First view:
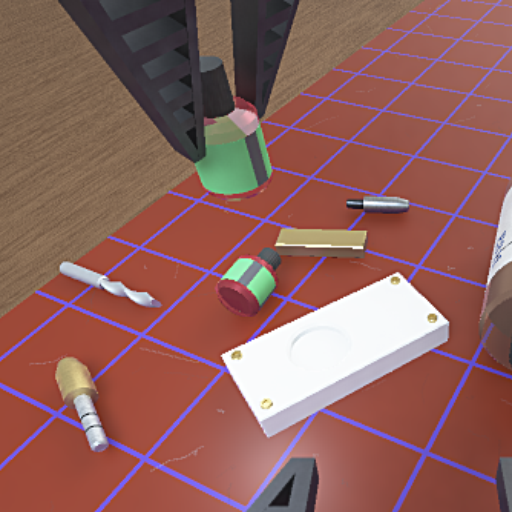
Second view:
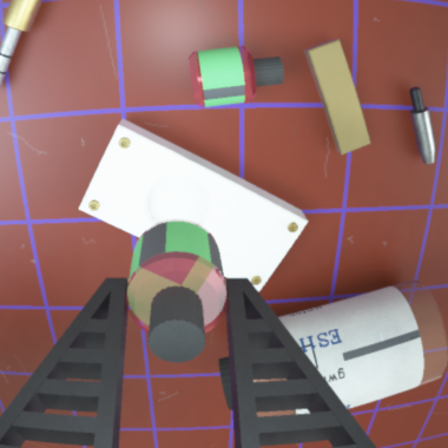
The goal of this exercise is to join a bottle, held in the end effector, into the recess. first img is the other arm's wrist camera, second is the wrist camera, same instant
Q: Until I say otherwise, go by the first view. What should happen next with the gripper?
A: Move the bottle 11.8 mm to the right and 12.3 mm toward the viewer. Then push it straight in.
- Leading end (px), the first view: (240, 184)
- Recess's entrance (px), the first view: (318, 345)
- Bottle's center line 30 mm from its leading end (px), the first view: (209, 88)
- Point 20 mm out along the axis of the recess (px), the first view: (310, 313)
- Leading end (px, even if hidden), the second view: (176, 254)
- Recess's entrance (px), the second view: (177, 206)
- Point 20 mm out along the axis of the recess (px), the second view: (177, 226)
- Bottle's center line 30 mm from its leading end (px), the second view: (176, 323)
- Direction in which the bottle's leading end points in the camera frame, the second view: [0.00, -0.40, 0.92]
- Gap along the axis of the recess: 72.9 mm
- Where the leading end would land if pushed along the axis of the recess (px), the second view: (176, 169)
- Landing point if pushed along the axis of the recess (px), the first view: (287, 333)
